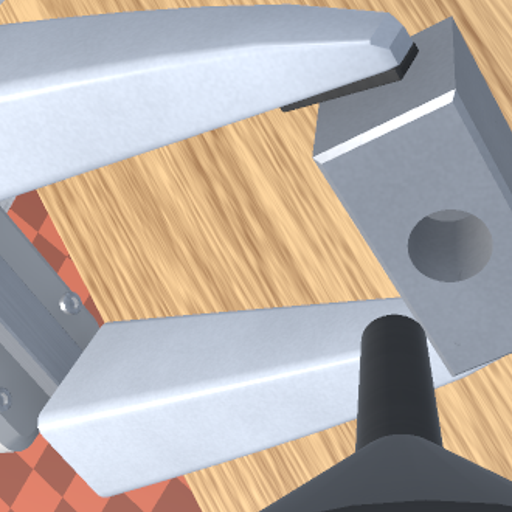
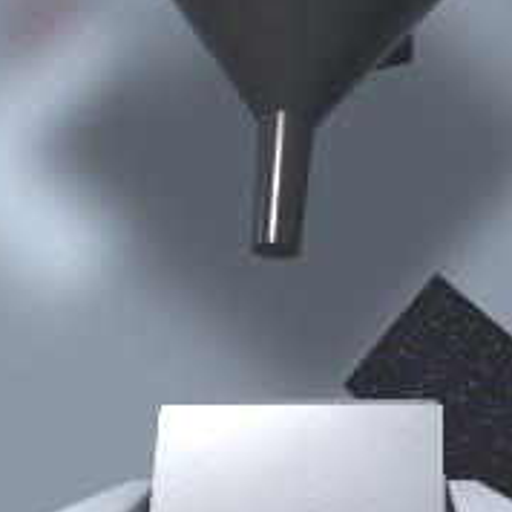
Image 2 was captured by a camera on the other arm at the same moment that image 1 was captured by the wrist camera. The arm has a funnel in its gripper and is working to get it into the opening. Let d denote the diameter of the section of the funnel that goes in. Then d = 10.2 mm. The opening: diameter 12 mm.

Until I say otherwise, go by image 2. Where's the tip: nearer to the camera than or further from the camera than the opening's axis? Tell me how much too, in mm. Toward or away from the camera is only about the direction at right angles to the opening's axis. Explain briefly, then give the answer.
Image 2: tip at (275, 250), opening at (303, 407)
Image 1: tip at (393, 341), opening at (450, 246)
Let g be the gap along the axis, d the offset away from image 2's camera, and s the offset to the right in image 2
s ≈ -5.7 mm
In image 2 it looks 25.2 mm out along the axis: 0.99 g - 0.12 d = 25.2
In image 1 it looks -7.5 mm across the axis (right is positive): 0.87 d + 0.5 s = -7.5
Solving: g = 24.8 mm, d = -5.3 mm
=> 5.3 mm nearer
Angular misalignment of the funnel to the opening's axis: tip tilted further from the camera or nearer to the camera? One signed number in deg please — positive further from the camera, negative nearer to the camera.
-2
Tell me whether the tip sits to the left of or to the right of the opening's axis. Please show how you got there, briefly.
Tip at (275, 250), opening at (303, 407)
Gap along the axis ≈ 24.8 mm
Pushed straight in, it lands at (267, 402)
Its miss has a component of 35.9 px to the left
Scale that way ≈ 6.3 px/mm
Offset = 35.9 / 6.3 = 5.7 mm
=> Left
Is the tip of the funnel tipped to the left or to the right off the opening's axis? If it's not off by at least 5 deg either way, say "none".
none
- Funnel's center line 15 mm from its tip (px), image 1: (397, 418)
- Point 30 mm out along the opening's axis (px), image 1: (454, 379)
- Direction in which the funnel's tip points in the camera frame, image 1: [-0.04, -0.66, 0.75]
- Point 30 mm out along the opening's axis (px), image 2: (310, 232)
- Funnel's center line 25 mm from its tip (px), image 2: (287, 119)
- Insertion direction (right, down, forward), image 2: [0.00, 0.93, -0.36]
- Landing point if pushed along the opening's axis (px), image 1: (396, 234)
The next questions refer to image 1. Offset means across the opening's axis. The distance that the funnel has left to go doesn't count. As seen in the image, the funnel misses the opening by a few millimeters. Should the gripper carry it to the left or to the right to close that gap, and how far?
To the right, 7.5 mm
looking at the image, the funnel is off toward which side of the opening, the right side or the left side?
the left side
